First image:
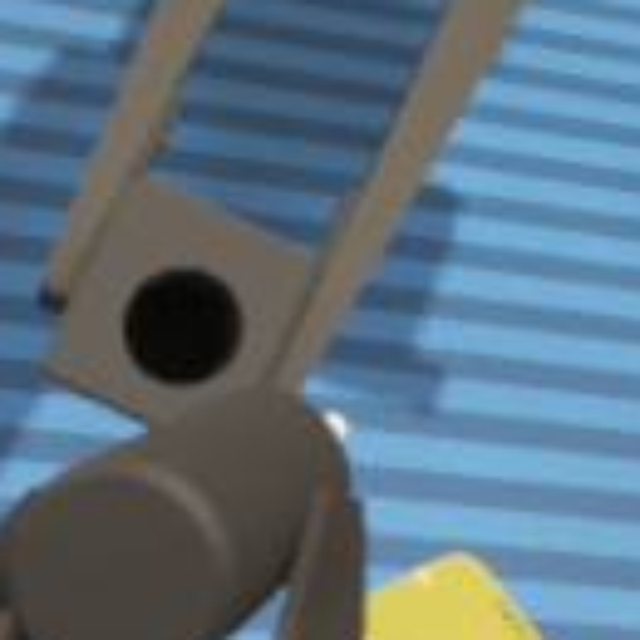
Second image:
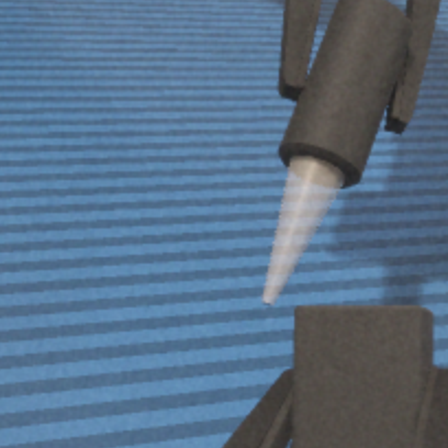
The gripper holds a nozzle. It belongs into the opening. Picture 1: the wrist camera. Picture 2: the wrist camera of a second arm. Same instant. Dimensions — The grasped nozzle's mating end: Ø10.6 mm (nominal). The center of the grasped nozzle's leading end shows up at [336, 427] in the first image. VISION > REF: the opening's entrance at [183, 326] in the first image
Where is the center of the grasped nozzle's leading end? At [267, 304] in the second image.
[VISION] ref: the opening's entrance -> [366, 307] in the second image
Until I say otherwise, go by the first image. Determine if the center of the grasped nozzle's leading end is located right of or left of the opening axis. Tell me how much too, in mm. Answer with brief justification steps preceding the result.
Leading end at [336, 427], opening at [183, 326]
Gap along the axis ≈ 0.8 mm
Pushed straight in, it lands at [335, 427]
Its miss has a component of 153.5 px right
Scale that way ≈ 10.1 px/mm
Offset = 153.5 / 10.1 = 15.2 mm
So: right, 15.2 mm

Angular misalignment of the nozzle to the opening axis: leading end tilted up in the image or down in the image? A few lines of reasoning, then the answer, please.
Leading end at [336, 427]
50 mm back along its center line: [179, 535]
If it were straight, that would be at [408, 440]
The difference has a component of 95.1 px down in the image
At about 13.57 px/mm, that's 95.1 / 13.57 = 7.0 mm
Its tail end leans asin(7.0 / 50) = 8° that way, so its leading end points up in the image
So: up

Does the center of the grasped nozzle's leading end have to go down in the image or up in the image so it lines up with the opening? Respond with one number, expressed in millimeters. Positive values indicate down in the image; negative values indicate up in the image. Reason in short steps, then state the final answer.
Leading end at [336, 427], opening at [183, 326]
Gap along the axis ≈ 0.8 mm
Pushed straight in, it lands at [335, 427]
Its miss has a component of 100.2 px down in the image
Scale that way ≈ 10.06 px/mm
Offset = 100.2 / 10.06 = 10.0 mm
So: -10.0
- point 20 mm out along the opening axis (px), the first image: [190, 319]
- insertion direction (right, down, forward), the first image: [-0.21, 0.10, 0.97]
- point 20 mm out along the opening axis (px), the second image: [368, 194]
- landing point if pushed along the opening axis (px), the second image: [267, 308]

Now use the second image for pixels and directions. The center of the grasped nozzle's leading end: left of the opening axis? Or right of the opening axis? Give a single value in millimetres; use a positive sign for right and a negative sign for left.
-17.0

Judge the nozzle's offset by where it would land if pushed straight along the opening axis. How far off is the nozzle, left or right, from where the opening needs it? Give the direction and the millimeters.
17.0 mm left
